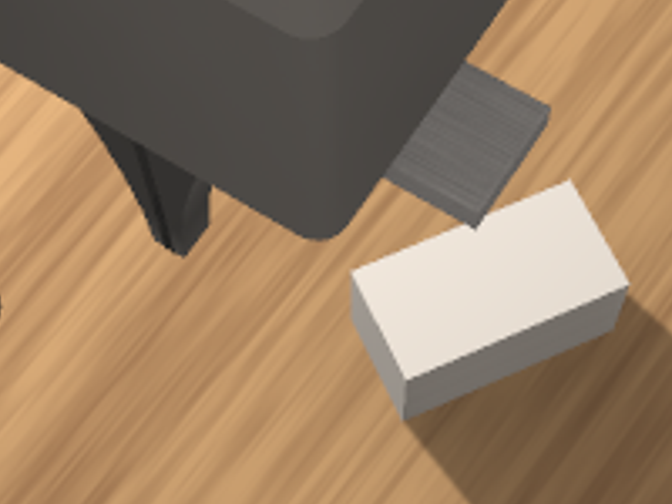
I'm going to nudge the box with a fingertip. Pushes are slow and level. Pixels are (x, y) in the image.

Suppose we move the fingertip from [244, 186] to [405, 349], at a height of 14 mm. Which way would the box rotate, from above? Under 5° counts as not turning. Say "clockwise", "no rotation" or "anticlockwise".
anticlockwise
